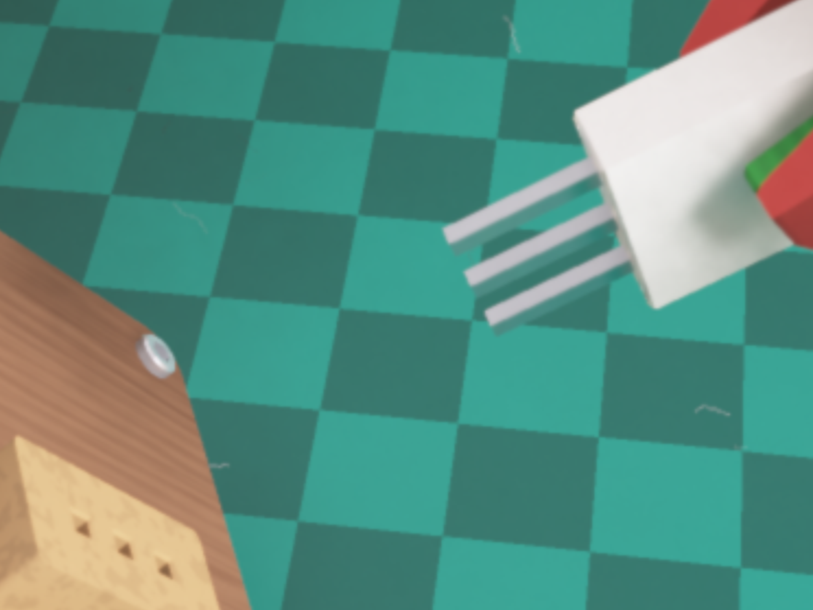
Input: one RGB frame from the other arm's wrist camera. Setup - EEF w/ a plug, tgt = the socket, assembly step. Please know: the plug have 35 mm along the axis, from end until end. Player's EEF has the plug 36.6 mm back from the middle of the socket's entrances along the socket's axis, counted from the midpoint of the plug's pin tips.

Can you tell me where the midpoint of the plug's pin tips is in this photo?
(470, 284)
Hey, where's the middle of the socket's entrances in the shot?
(125, 545)
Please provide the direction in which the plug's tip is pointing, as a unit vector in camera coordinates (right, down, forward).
[-0.89, 0.41, 0.20]
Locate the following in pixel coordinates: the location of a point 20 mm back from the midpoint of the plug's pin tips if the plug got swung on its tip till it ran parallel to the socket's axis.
(705, 115)
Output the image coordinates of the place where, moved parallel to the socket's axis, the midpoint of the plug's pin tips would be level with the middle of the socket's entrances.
(110, 545)
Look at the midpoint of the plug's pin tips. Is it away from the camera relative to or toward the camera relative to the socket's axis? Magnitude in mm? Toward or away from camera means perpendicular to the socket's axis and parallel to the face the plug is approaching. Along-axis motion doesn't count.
toward, 2 mm
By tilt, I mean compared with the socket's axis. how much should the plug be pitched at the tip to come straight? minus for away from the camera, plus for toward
-11°
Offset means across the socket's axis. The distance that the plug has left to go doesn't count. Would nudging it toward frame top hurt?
Yes
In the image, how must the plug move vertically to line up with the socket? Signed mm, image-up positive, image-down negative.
-1 mm
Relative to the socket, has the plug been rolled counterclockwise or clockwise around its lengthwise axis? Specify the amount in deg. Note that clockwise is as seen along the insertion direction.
0°
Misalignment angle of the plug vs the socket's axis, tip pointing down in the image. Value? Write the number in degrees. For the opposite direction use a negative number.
-10
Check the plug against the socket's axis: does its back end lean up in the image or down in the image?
down
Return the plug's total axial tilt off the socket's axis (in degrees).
15°
